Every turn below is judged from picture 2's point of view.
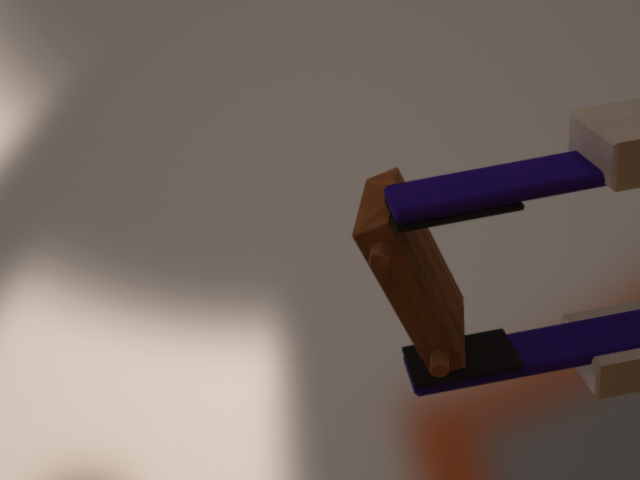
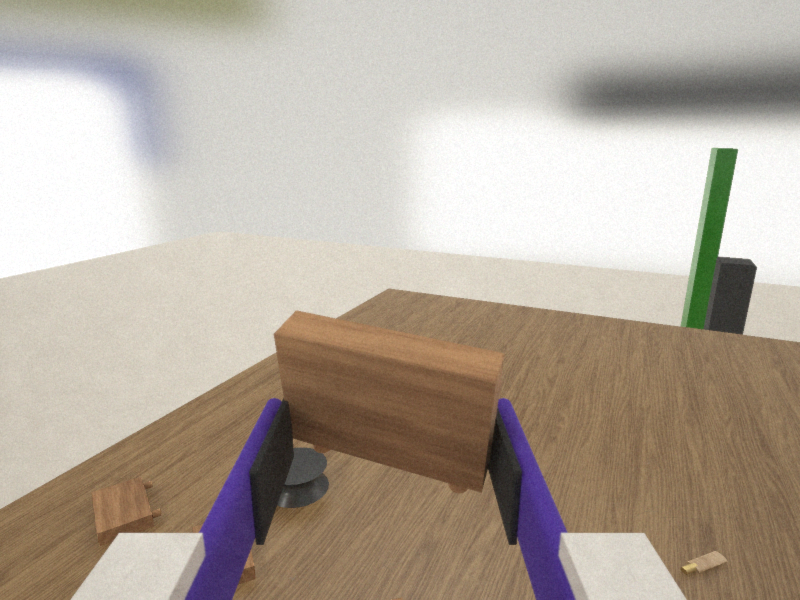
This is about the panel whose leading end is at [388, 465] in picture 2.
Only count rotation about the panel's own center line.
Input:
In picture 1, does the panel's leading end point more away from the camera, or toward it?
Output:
Toward
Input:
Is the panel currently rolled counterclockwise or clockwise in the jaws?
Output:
Clockwise
